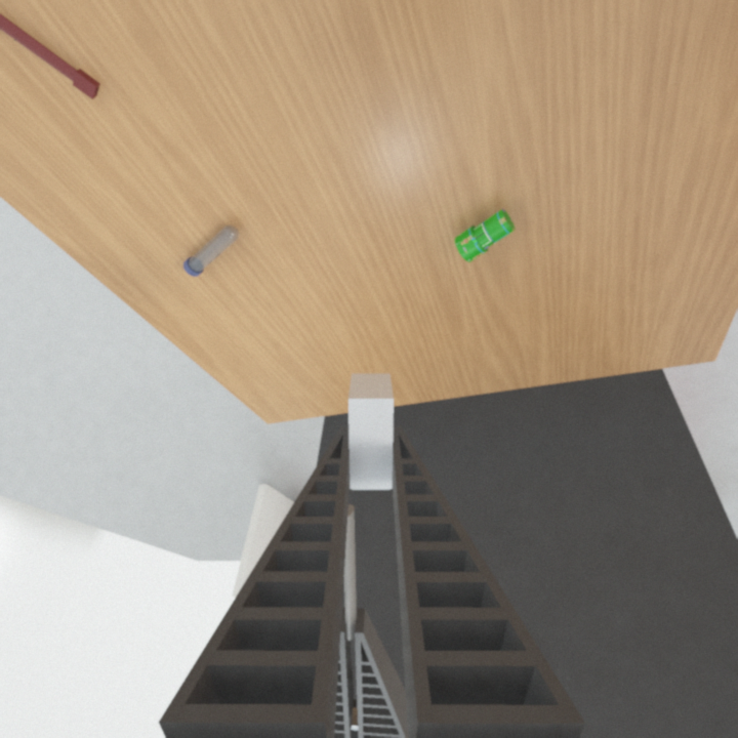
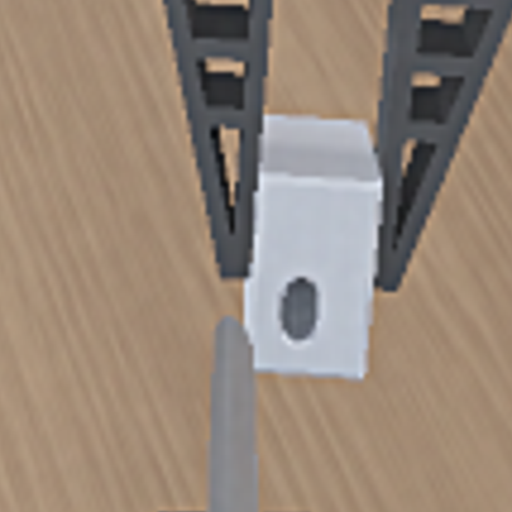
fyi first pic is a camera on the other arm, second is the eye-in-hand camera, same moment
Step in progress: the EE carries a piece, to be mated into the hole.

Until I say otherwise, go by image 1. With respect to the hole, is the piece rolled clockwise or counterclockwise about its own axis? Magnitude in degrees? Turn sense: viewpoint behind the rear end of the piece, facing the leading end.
16° counterclockwise
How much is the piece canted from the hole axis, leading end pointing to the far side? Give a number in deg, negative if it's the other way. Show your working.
Leading end at x=348, y=510
50 mm back along its center line: x=350, y=582
If it were straight, that would be at x=349, y=582
The difference has a component of 0.3 px to the far side
At about 1.41 px/mm, that's 0.3 / 1.41 = 0.2 mm
Its rear end leans asin(0.2 / 50) = 0° that way
Answer: 0
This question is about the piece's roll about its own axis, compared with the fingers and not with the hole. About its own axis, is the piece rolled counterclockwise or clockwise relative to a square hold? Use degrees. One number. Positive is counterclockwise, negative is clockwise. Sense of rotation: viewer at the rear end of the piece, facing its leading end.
12
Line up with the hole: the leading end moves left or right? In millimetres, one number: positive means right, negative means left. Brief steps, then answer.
Leading end at x=348, y=510, hole at x=367, y=465
Gap along the axis ≈ 26.4 mm
Pushed straight in, it lands at x=347, y=467
Its miss has a component of 20.7 px left
Scale that way ≈ 1.92 px/mm
Offset = 20.7 / 1.92 = 10.8 mm
Answer: 10.8
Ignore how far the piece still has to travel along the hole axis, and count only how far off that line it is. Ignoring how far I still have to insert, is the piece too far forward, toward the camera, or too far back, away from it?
It's too far forward.
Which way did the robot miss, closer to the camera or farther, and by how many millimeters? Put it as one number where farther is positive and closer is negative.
-1.4 mm
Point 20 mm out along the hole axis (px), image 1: x=367, y=498
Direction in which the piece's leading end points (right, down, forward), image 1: [-0.01, -0.95, -0.32]
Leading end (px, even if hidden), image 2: x=233, y=349
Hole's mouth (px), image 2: x=299, y=311
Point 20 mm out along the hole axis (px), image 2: x=303, y=352
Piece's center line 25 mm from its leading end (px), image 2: x=233, y=411
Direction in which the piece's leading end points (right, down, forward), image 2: [0.01, -0.27, 0.96]
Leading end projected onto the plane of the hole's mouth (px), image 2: x=234, y=296
